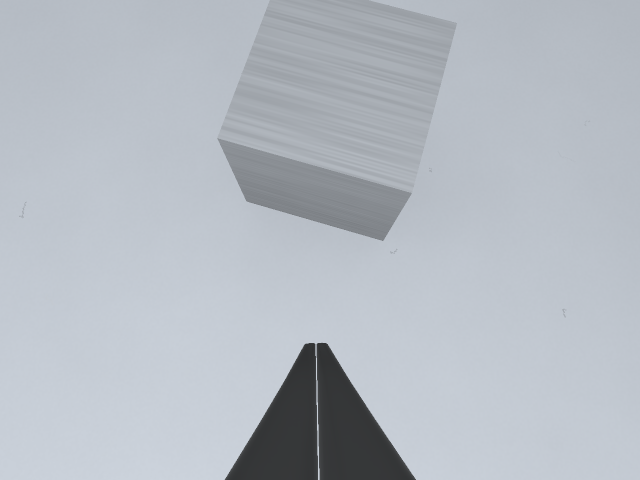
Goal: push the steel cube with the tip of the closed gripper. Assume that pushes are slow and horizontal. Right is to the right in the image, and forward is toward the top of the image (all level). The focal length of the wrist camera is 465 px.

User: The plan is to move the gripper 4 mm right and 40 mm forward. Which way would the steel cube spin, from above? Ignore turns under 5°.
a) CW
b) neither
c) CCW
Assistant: b

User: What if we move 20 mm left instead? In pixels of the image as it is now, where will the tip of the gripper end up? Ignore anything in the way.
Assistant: [221, 354]
